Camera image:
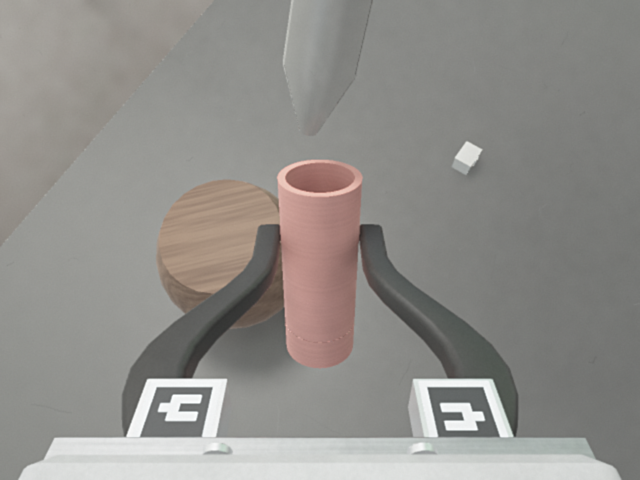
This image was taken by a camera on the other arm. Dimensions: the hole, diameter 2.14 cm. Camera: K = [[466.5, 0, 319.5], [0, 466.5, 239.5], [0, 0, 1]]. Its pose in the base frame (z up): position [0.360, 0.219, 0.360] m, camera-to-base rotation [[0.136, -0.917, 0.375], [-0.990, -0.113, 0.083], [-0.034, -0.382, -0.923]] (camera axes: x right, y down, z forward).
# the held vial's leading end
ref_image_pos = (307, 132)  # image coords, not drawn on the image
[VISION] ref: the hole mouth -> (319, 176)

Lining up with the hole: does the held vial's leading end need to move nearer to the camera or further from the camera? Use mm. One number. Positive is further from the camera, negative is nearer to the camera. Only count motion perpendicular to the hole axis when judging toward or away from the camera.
-3
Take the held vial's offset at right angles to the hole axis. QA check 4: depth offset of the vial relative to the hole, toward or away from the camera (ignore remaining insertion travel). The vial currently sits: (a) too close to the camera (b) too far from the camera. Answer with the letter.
b
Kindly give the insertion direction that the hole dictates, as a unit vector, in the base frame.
[-0.56, -0.05, -0.83]
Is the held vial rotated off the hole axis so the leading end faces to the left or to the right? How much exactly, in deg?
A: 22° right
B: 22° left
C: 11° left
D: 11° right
C
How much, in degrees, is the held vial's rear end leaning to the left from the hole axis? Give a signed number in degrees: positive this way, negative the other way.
-11
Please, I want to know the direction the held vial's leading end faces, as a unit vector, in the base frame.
[-0.57, 0.14, -0.81]
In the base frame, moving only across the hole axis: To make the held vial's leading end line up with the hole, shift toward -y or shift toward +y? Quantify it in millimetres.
4 mm -y
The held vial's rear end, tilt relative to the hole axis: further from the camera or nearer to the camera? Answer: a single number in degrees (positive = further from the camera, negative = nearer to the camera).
-1
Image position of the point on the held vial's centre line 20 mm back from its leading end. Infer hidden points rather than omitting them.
(320, 63)
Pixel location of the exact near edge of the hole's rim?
(320, 192)
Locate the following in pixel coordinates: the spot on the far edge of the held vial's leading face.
(308, 129)
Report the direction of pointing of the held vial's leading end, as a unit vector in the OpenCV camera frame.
[-0.19, 0.82, 0.54]
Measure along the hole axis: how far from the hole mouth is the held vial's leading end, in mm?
13 mm
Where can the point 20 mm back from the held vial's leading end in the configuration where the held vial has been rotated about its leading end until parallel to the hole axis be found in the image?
(306, 61)
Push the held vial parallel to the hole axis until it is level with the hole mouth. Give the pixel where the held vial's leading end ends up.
(308, 173)
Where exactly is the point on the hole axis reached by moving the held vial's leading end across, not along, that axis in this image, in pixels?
(319, 135)
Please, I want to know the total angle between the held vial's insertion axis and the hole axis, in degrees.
11
